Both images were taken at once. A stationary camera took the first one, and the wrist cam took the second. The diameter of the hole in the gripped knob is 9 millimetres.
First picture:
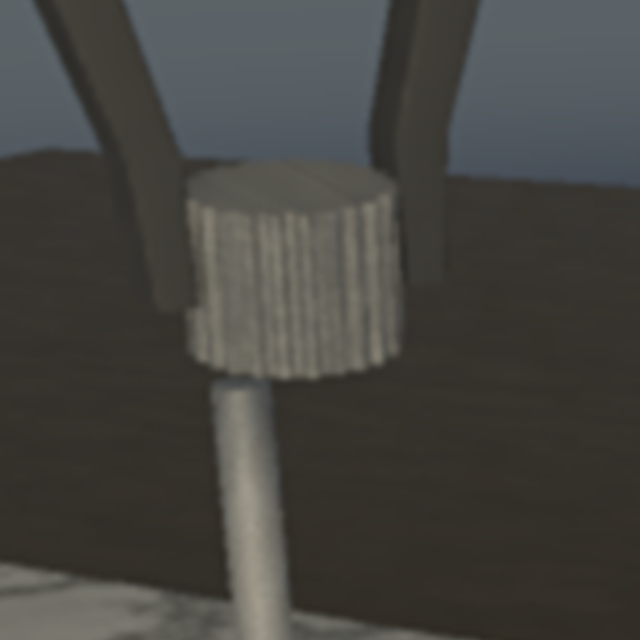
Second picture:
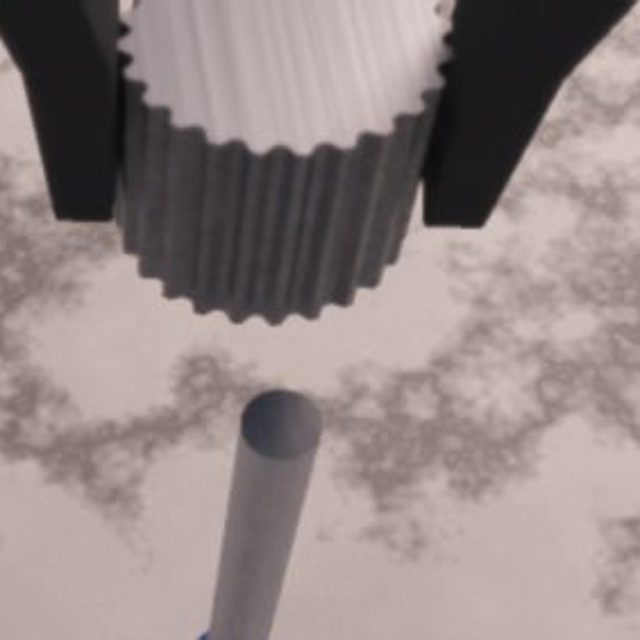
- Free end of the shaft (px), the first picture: [240, 383]
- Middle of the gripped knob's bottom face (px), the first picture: [296, 344]
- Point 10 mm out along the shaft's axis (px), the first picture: [233, 313]
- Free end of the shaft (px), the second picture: [281, 424]
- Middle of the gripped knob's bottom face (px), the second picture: [260, 214]
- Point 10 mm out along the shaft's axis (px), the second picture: [292, 370]
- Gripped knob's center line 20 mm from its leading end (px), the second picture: [282, 50]
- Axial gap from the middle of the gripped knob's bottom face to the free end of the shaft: 8.5 mm
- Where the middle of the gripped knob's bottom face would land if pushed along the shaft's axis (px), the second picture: [253, 266]
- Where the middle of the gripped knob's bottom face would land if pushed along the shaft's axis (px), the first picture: [302, 406]
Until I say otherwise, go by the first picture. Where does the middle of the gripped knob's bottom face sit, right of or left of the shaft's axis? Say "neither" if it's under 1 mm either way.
Right
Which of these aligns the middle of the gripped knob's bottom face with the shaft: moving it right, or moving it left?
Left
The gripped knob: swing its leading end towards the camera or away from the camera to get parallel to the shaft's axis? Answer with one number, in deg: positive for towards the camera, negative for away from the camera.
6
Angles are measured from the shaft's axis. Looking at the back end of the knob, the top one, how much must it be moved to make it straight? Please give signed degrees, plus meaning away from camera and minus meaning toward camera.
+6°
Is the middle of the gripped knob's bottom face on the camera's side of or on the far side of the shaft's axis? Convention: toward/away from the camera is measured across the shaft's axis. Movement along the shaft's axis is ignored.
Camera's side
